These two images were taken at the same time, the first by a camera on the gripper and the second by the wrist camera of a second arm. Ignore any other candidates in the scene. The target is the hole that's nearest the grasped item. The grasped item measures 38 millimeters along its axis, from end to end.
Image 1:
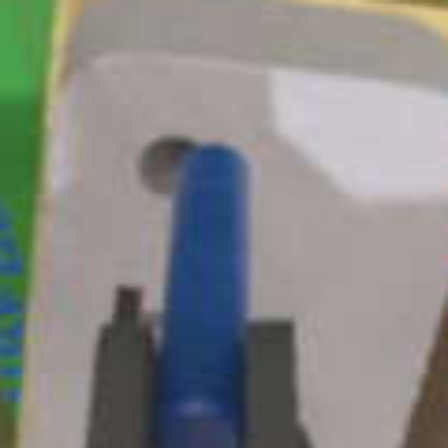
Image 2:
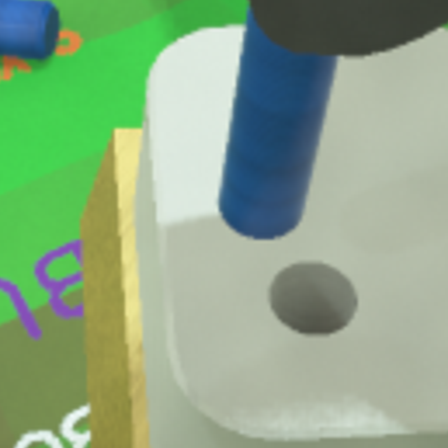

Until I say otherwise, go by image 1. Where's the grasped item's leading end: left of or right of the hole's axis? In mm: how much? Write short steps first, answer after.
Tip at (212, 172), hole at (174, 168)
Gap along the axis ≈ 8.6 mm
Pushed straight in, it lands at (211, 127)
Its miss has a component of 37.4 px right
Scale that way ≈ 10.02 px/mm
Offset = 37.4 / 10.02 = 3.7 mm
=> Right, 3.7 mm

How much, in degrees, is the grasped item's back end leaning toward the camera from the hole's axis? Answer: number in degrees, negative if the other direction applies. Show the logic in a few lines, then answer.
Tip at (212, 172)
30 mm back along its center line: (202, 372)
If it were straight, that would be at (218, 381)
The difference has a component of 8.6 px toward the camera
At about 10.16 px/mm, that's 8.6 / 10.16 = 0.8 mm
Its back end leans asin(0.8 / 30) = 2° that way, so its tip points away from the camera
=> +2

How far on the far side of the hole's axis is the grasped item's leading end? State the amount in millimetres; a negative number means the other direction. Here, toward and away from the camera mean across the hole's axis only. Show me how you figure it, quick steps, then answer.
Image 1: tip at (212, 172), hole at (174, 168)
Image 2: tip at (260, 208), hole at (313, 298)
Let g be the gap along the axis, d the offset away from image 1's camera, and s the offset to the right in image 1
s ≈ 3.7 mm
In image 1 it looks 0.3 mm out along the axis: 0.52 g + 0.85 d - 0.02 s = 0.3
In image 2 it looks -6.0 mm across the axis (right is positive): 0.89 d - 0.46 s = -6.0
Solving: g = 8.6 mm, d = -4.8 mm
=> -4.8

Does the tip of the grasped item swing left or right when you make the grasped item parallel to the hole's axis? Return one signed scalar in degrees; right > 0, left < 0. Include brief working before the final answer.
Tip at (212, 172)
30 mm back along its center line: (202, 372)
If it were straight, that would be at (218, 381)
The difference has a component of 16.4 px left
At about 13.38 px/mm, that's 16.4 / 13.38 = 1.2 mm
Its back end leans asin(1.2 / 30) = 2° that way, so its tip points right
=> -2

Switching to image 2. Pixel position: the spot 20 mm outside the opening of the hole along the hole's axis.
(353, 147)

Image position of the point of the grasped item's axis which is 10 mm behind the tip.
(274, 133)

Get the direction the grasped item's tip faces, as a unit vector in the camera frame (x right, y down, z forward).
[-0.19, 0.63, 0.75]

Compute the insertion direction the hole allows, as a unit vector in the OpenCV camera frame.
[-0.20, 0.66, 0.72]

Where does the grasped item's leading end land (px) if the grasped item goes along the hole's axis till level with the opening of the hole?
(247, 269)

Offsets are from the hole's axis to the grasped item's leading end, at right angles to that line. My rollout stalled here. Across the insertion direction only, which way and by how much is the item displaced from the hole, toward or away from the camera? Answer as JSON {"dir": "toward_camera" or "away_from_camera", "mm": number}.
{"dir": "away_from_camera", "mm": 1.3}

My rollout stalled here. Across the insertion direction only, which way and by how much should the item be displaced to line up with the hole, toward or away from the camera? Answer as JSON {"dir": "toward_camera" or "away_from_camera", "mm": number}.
{"dir": "toward_camera", "mm": 1.3}
